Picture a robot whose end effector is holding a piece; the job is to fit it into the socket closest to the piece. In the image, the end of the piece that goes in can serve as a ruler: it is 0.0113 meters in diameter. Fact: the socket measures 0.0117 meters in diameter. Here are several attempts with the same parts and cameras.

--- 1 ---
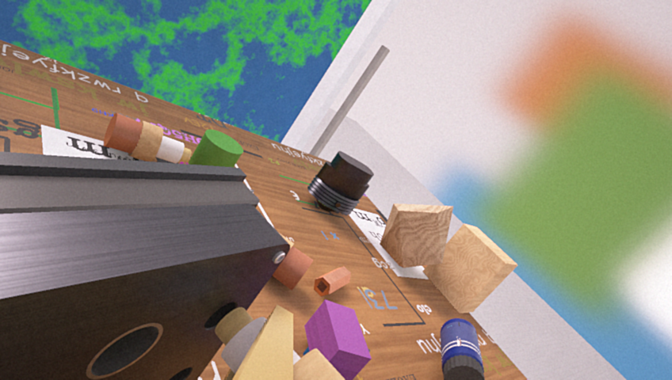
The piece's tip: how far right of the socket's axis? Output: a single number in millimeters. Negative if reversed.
1

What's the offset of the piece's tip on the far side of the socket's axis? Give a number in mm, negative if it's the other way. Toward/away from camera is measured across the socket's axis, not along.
1
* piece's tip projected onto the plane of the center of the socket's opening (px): [225, 314]

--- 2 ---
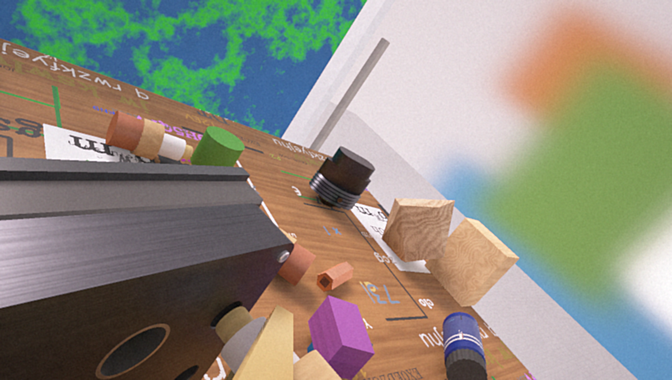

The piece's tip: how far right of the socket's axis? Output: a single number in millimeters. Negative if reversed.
0

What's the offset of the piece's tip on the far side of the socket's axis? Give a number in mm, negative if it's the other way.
0
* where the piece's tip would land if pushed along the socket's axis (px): [226, 314]

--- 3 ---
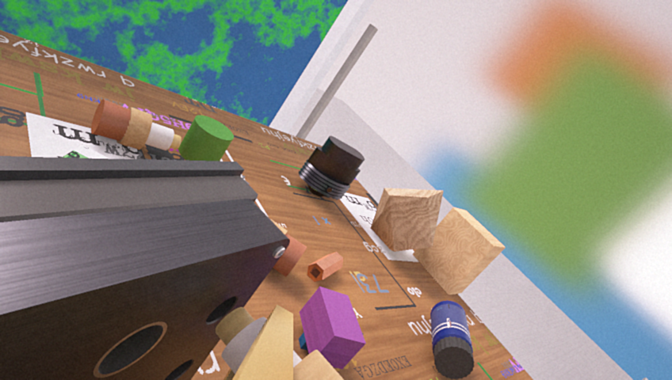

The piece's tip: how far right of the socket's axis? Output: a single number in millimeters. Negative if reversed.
0

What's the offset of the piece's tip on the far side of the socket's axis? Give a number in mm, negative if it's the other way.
0
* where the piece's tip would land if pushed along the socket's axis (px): [222, 310]

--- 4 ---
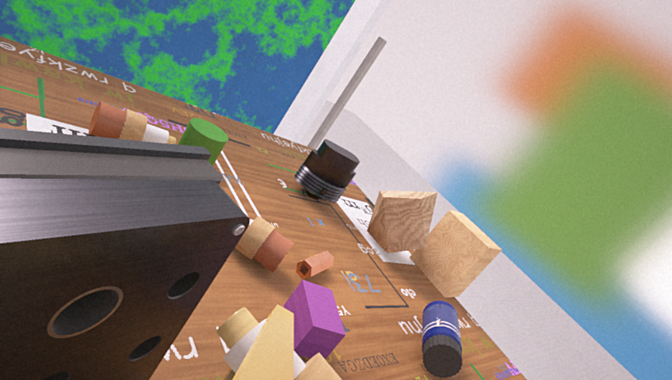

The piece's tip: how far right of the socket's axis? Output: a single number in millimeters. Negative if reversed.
5

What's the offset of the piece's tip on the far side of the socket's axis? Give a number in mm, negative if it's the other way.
-4
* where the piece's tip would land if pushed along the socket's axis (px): [193, 272]
